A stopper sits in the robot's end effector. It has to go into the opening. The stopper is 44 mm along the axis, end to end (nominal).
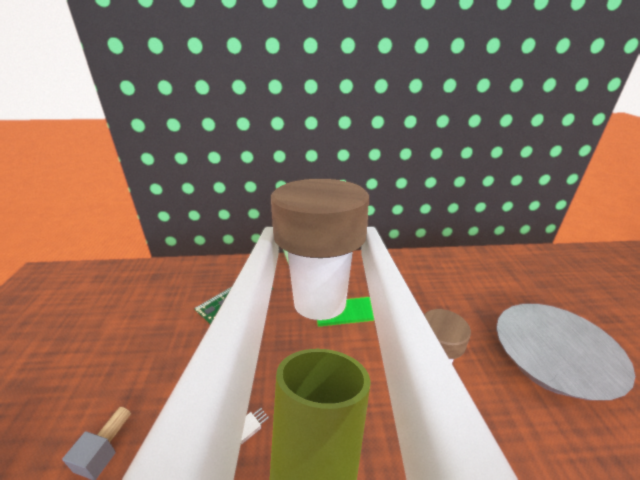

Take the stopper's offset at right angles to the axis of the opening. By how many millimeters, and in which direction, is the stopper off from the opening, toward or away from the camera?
33 mm away from the camera
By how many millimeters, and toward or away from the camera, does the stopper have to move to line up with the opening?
33 mm toward the camera.
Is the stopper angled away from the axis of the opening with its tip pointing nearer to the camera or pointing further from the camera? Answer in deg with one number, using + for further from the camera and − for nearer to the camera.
+13
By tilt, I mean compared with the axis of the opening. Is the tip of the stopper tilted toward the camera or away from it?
away
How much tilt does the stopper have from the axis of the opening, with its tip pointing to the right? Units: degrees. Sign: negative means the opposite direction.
+4
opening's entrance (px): (323, 374)
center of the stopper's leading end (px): (319, 302)
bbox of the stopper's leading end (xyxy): [294, 288, 345, 319]
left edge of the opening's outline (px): (283, 370)
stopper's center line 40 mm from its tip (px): (319, 204)
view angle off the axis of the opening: 55°
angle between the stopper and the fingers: 90°
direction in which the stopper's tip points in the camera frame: [0.00, 0.89, 0.45]
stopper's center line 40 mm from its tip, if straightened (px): (329, 198)
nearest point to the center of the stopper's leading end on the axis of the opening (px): (325, 352)
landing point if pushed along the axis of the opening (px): (318, 320)
